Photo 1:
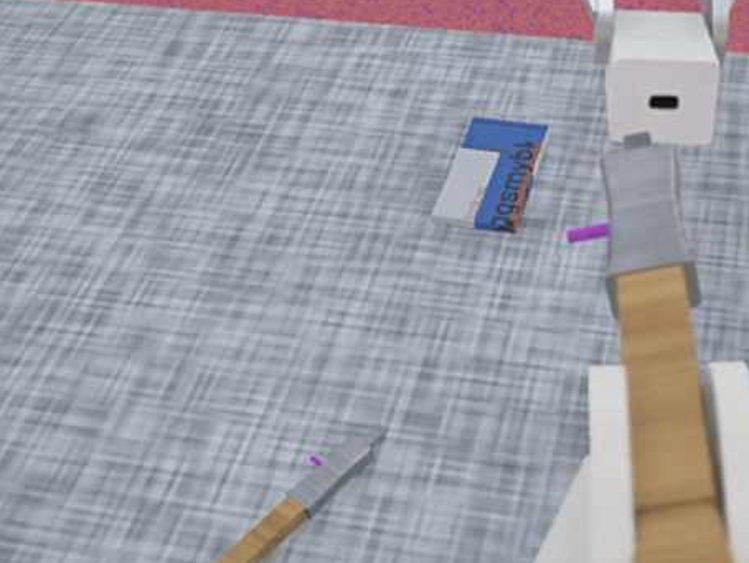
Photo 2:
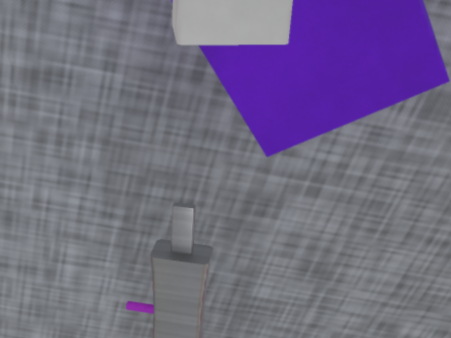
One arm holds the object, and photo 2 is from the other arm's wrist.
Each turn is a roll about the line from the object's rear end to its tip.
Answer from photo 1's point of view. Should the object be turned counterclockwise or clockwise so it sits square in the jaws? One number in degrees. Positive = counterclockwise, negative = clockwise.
-10

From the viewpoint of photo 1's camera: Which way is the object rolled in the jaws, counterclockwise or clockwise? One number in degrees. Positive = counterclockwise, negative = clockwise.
+10

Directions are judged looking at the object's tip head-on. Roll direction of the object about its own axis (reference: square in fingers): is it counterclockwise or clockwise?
clockwise

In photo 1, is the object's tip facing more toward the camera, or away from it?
away
